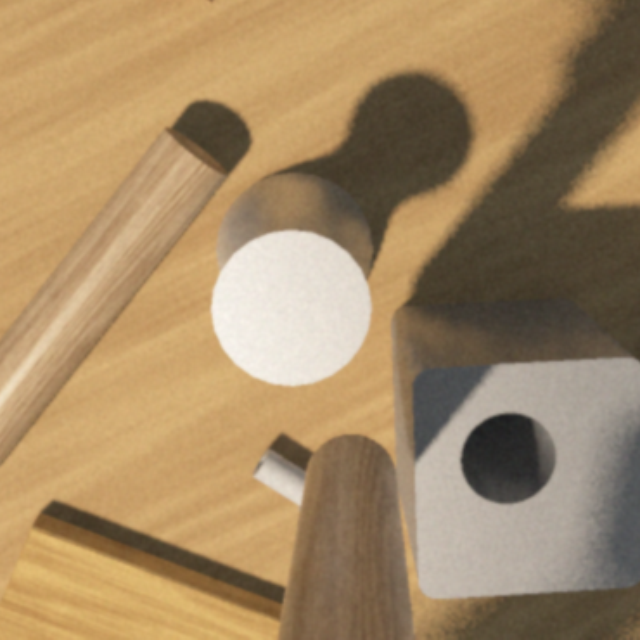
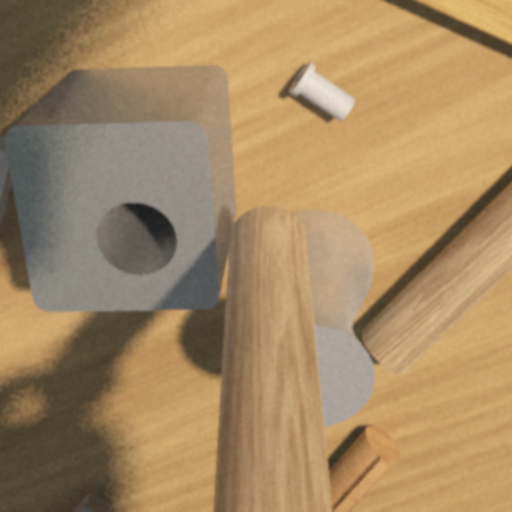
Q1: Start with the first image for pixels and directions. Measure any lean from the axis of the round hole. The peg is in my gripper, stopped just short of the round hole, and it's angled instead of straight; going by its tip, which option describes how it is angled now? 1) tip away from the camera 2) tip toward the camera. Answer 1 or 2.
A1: 1
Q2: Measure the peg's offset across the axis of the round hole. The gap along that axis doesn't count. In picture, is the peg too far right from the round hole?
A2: No
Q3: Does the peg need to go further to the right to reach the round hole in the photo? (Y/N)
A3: Y
